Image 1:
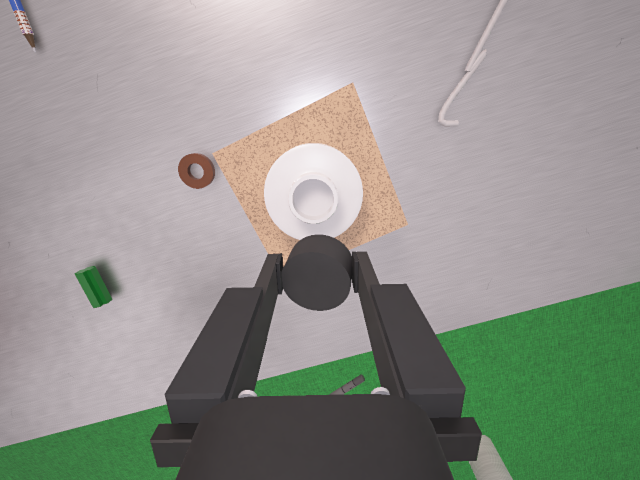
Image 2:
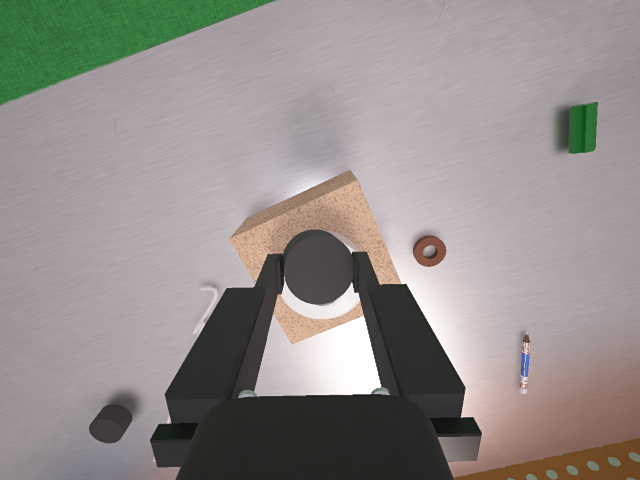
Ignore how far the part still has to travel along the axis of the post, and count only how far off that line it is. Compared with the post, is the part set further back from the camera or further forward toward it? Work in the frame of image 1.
Further back
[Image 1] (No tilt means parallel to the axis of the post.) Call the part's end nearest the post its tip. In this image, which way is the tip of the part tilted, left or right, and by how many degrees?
Right, 9 degrees
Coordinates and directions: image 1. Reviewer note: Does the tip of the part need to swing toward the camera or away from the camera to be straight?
The tip needs to swing 9° away from the camera.
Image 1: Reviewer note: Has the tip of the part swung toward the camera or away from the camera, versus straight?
The tip has swung 9° toward the camera.
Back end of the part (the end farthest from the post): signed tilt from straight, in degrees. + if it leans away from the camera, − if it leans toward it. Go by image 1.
9°
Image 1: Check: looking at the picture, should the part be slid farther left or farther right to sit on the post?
Farther left
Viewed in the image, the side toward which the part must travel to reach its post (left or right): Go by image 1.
Left
